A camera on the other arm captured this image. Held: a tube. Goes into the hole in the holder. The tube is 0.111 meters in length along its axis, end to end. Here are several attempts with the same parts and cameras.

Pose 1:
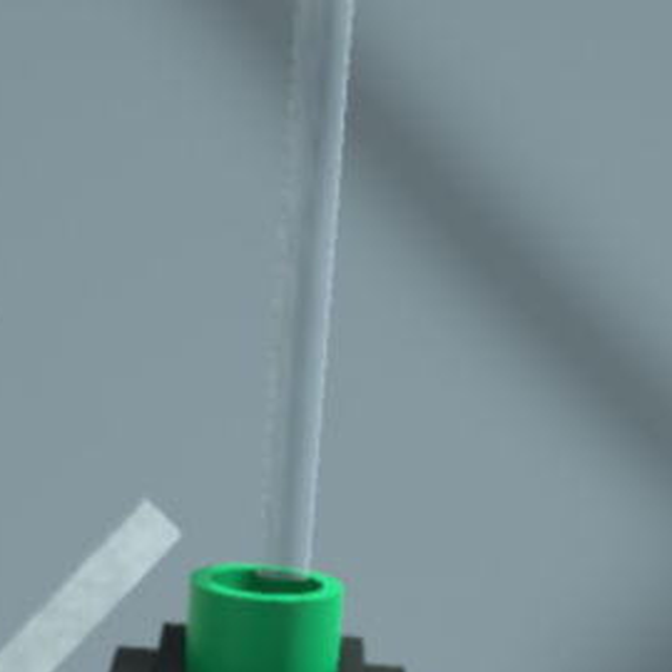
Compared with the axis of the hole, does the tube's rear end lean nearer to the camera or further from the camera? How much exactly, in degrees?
Further, 4 degrees

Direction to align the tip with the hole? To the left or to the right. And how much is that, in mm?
Left, 1 mm

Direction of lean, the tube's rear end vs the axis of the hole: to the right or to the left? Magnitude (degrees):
0 degrees

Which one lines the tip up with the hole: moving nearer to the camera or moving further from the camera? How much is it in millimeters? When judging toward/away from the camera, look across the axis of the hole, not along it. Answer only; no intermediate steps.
Nearer, 1 mm

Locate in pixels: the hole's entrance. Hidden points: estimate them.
(267, 581)

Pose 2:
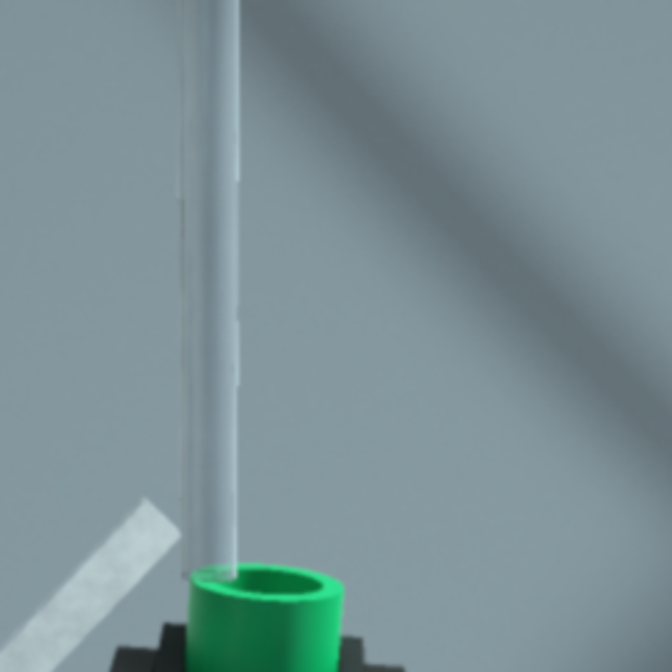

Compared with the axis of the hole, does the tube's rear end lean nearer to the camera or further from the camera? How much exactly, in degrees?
Further, 2 degrees

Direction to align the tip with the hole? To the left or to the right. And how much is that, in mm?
Right, 5 mm

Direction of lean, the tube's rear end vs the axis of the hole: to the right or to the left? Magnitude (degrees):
Left, 3 degrees

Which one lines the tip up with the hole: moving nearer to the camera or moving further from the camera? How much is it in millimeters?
Further, 8 mm

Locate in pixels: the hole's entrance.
(267, 581)

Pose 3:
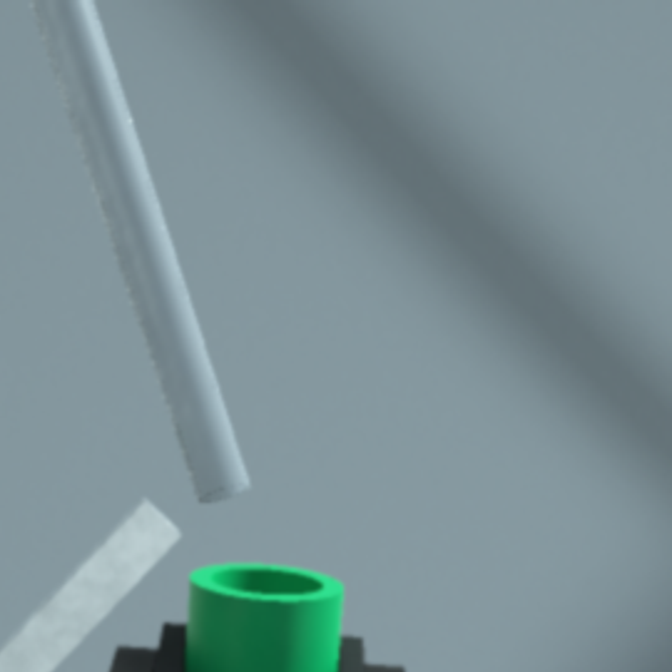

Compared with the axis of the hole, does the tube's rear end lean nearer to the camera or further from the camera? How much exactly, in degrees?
Nearer, 2 degrees

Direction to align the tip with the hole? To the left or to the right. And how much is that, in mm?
Right, 4 mm

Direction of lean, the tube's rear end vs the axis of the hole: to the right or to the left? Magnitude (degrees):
Left, 21 degrees

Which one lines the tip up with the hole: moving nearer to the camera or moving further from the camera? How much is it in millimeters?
Further, 2 mm

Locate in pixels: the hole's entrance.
(267, 581)

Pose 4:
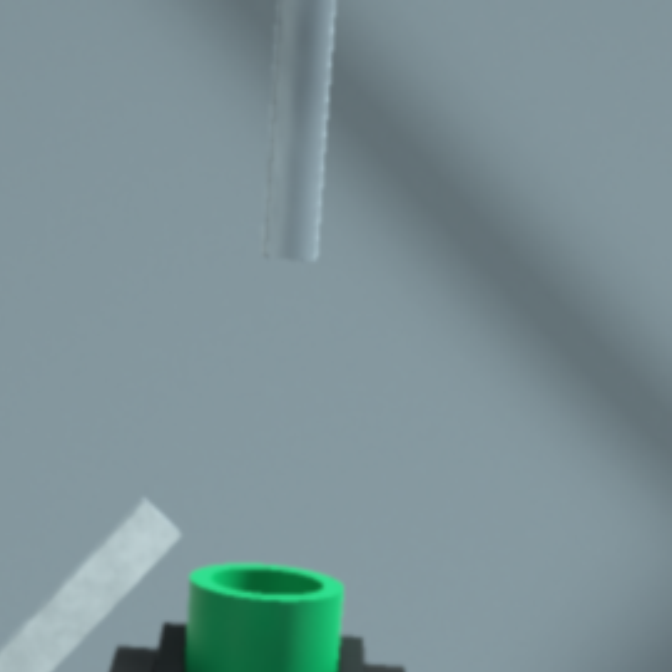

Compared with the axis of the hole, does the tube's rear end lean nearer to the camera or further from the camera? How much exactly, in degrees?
0 degrees

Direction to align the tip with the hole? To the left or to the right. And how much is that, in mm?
0 mm

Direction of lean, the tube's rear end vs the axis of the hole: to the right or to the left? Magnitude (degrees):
0 degrees

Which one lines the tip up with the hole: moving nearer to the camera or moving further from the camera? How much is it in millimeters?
0 mm

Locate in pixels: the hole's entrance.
(267, 581)

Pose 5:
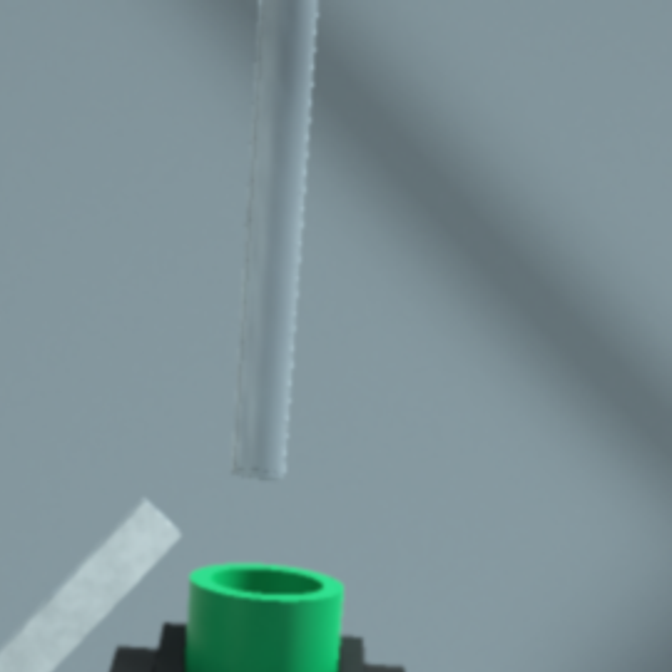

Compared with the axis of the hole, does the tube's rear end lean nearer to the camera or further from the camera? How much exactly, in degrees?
0 degrees

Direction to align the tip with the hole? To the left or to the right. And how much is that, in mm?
Right, 1 mm

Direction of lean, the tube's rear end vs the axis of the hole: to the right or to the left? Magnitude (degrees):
0 degrees

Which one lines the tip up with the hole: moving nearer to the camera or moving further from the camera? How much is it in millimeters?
Further, 1 mm

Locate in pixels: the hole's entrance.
(267, 581)

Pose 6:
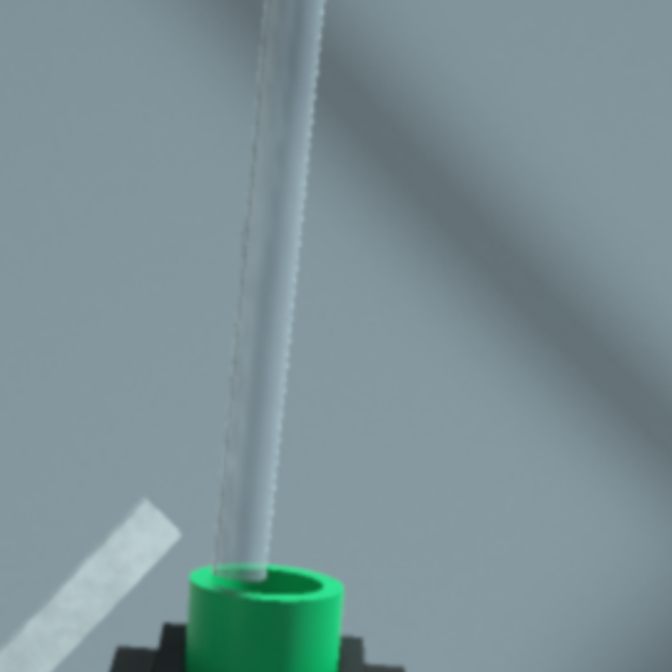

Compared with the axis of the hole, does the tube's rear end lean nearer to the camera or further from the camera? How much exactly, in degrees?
Further, 3 degrees

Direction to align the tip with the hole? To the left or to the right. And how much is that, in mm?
Right, 2 mm

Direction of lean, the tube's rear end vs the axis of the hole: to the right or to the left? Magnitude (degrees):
Right, 2 degrees

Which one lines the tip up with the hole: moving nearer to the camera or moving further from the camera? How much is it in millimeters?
Further, 5 mm

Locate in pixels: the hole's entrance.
(267, 581)

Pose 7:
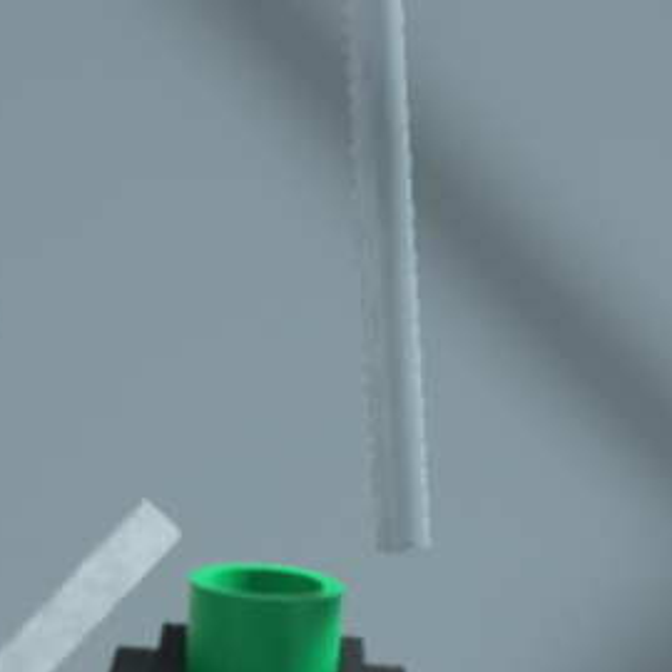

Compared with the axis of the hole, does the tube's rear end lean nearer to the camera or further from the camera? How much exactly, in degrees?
Further, 3 degrees

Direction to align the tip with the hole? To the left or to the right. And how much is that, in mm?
Left, 11 mm

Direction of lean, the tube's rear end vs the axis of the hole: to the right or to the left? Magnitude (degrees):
Left, 8 degrees

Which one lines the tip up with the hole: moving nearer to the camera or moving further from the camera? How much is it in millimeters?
Further, 2 mm

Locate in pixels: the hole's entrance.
(267, 581)
